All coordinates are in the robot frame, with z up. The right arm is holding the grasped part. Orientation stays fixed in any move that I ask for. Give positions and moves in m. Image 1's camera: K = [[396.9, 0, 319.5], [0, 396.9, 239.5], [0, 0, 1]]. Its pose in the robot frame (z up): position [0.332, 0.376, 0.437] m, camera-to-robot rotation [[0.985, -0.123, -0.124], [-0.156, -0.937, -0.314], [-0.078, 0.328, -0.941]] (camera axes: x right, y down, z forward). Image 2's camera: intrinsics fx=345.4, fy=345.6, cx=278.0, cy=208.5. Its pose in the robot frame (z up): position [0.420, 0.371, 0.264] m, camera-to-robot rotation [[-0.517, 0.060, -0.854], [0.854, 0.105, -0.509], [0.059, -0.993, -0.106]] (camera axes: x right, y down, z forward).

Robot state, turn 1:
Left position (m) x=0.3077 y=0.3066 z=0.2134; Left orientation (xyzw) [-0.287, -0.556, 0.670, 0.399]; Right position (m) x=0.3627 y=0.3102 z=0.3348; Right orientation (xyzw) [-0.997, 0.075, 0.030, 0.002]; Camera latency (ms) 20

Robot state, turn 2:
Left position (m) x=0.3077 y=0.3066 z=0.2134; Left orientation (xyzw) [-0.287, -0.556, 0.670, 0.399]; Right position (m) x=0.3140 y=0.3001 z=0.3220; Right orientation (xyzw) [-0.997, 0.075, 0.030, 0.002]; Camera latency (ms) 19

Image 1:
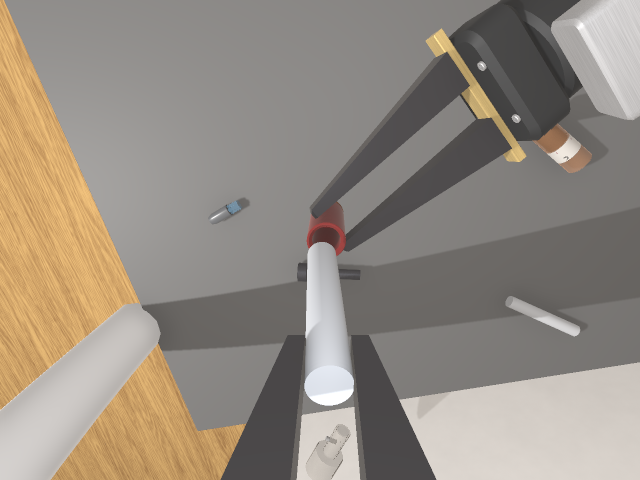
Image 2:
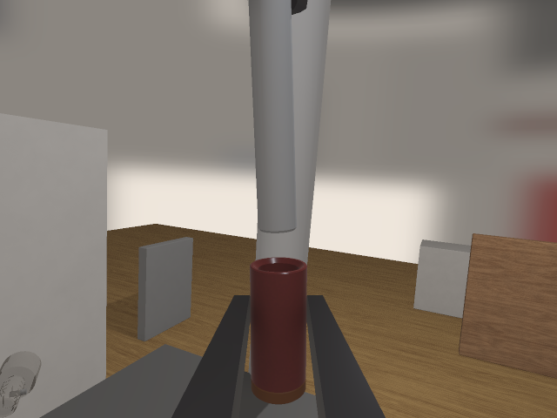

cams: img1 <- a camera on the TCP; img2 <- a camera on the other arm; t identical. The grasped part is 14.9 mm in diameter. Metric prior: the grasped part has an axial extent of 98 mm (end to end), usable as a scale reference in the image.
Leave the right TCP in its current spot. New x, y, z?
x=0.3140 y=0.3001 z=0.3220
